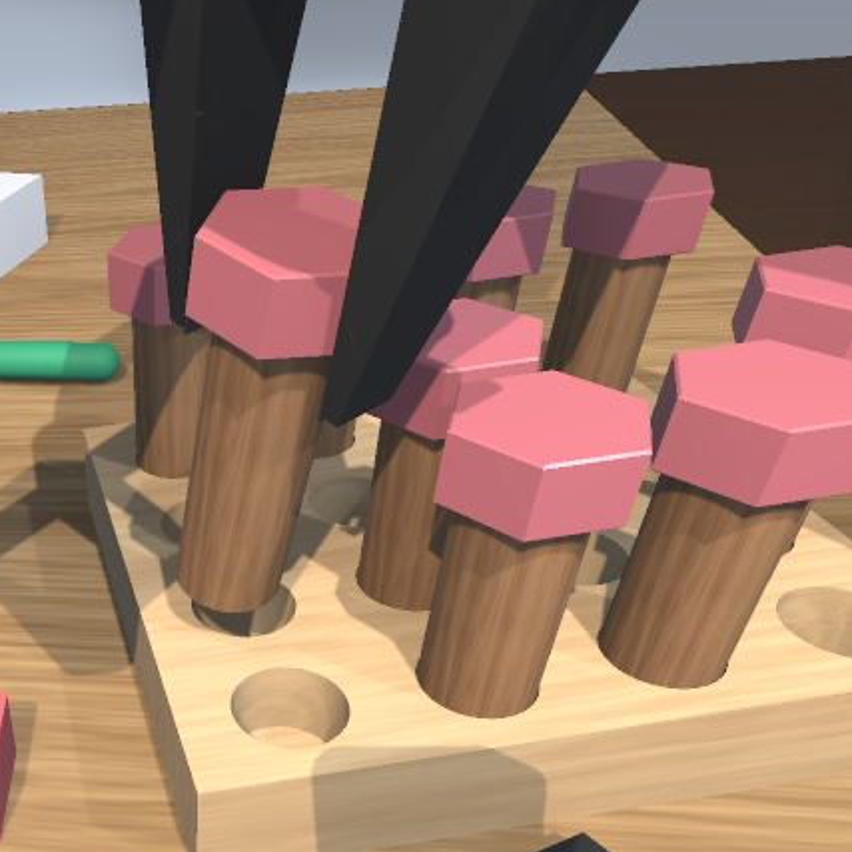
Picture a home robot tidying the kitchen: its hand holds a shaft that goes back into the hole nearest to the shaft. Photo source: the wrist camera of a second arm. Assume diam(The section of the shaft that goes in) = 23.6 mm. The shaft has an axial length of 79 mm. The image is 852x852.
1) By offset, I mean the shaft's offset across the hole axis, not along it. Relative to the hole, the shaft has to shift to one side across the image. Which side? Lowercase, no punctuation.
right
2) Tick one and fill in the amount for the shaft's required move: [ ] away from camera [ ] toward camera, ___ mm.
Away from camera, 4 mm
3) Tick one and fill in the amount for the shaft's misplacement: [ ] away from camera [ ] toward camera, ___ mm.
Toward camera, 4 mm
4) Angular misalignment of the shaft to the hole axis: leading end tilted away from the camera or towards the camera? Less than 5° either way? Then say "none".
away
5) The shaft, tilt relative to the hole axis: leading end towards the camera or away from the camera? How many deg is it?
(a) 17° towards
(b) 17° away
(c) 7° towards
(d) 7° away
d
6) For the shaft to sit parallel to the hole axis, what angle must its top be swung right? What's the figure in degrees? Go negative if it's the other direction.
-7
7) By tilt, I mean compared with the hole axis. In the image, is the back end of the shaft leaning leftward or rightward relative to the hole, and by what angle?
Rightward, 7°
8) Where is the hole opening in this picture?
[243, 603]
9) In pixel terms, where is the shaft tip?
[227, 574]
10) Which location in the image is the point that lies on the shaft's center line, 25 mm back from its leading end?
[245, 488]
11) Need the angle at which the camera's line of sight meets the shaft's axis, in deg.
47
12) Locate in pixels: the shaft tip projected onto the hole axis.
[245, 564]
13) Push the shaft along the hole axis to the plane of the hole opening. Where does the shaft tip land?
[225, 614]
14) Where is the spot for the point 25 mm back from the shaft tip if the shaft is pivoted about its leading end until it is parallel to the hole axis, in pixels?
[231, 479]
